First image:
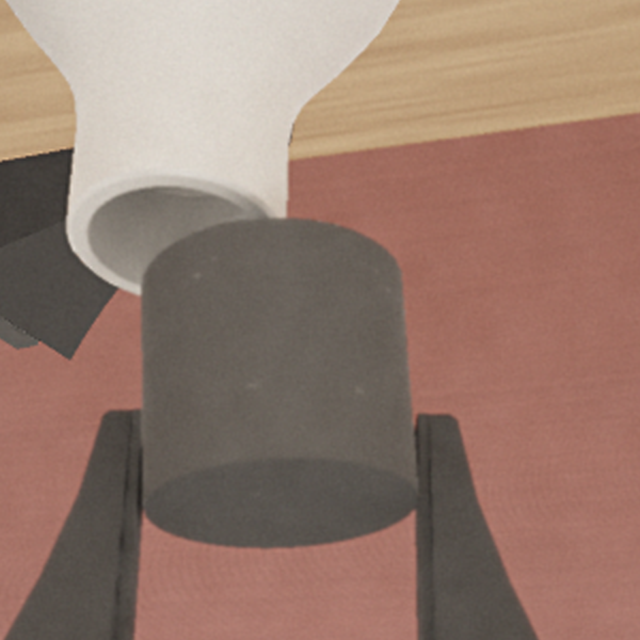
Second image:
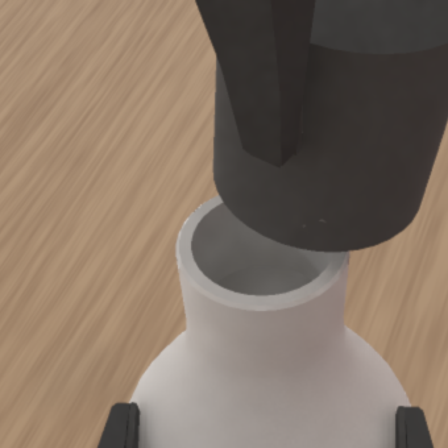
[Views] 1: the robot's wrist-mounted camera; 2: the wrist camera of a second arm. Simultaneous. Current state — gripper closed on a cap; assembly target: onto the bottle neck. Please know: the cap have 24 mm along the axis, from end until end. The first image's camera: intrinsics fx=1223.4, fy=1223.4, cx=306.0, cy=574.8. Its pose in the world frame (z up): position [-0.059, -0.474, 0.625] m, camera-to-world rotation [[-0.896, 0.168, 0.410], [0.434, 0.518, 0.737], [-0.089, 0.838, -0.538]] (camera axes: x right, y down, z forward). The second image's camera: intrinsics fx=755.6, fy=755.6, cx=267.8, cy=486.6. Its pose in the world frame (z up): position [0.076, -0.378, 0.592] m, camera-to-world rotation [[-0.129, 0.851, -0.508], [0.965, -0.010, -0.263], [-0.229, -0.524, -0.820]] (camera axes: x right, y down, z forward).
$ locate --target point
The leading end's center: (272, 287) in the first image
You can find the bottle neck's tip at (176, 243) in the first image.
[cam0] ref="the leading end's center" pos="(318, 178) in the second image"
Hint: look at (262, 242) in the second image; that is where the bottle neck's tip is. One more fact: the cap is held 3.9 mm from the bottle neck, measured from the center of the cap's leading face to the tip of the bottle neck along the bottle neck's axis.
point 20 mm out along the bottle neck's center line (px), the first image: (165, 415)
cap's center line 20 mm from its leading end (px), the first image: (280, 468)
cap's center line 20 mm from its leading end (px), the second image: (346, 17)
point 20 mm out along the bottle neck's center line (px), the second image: (258, 95)
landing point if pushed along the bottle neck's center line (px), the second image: (317, 203)
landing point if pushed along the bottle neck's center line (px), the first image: (273, 256)
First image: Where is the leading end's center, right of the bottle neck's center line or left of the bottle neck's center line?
right
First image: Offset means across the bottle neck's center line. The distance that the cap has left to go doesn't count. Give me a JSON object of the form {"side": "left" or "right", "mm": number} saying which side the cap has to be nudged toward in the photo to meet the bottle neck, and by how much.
{"side": "left", "mm": 10.1}
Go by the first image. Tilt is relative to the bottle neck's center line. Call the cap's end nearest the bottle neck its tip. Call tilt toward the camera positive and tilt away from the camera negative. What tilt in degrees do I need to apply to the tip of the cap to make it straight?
-4.5°
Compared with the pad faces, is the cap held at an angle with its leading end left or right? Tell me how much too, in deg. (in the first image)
left, 3.7°
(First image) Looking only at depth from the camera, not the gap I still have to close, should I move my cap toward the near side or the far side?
Toward the near side.
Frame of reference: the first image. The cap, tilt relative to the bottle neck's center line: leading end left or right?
left
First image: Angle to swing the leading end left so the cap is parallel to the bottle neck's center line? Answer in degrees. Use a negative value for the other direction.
-4.0
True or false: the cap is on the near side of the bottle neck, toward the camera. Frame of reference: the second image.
False
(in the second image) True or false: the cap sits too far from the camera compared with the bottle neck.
True
